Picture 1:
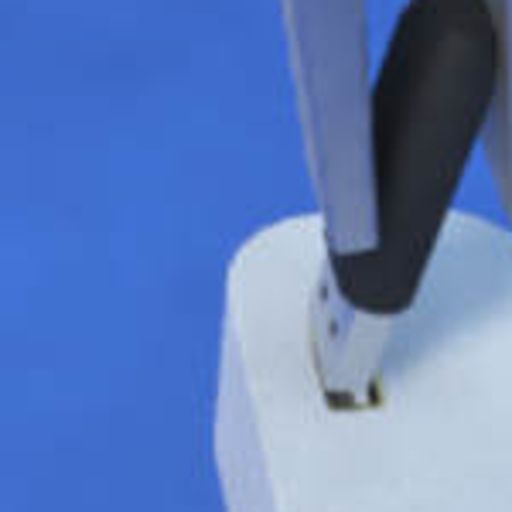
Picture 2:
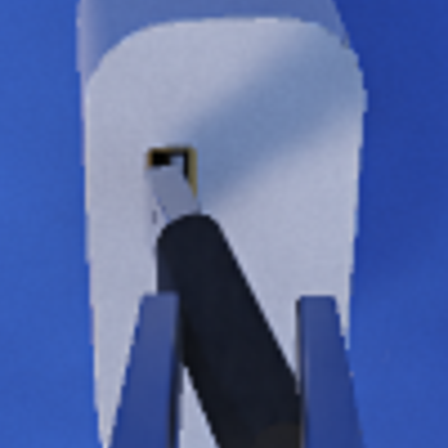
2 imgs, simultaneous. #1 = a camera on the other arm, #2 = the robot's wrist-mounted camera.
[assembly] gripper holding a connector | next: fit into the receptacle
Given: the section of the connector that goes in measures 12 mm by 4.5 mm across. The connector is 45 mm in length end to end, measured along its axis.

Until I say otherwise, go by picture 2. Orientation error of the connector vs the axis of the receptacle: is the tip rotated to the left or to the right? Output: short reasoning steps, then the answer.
Tip at (162, 205)
30 mm back along its center line: (232, 361)
If it were straight, that would be at (185, 361)
The difference has a component of 47.0 px to the right
At about 9.28 px/mm, that's 47.0 / 9.28 = 5.1 mm
Its rear end leans asin(5.1 / 30) = 10° that way, so its tip points to the left
So: Left
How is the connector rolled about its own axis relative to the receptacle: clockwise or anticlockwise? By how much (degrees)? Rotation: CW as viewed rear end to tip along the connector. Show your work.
Across its tip, its midline runs from (144, 208) to (179, 202)
Matched to the receptacle, that would run from (144, 208) to (179, 202)
So it's rolled about 0°
So: 0 deg
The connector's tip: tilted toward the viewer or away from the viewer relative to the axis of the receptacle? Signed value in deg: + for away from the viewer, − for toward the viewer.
-3
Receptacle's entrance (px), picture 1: (346, 364)
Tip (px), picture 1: (335, 351)
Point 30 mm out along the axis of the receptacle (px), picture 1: (374, 139)
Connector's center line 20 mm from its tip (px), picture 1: (388, 208)
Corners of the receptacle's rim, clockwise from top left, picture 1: (312, 325), (358, 322), (381, 404), (333, 407)
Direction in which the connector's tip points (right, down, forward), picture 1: [-0.18, 0.69, 0.70]
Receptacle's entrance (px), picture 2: (171, 193)
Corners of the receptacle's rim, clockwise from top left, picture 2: (151, 152), (191, 149), (191, 232), (152, 234)
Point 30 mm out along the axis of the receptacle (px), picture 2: (196, 345)
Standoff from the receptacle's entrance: 2.2 mm
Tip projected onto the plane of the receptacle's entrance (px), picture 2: (160, 195)
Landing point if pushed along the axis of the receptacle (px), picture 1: (333, 367)
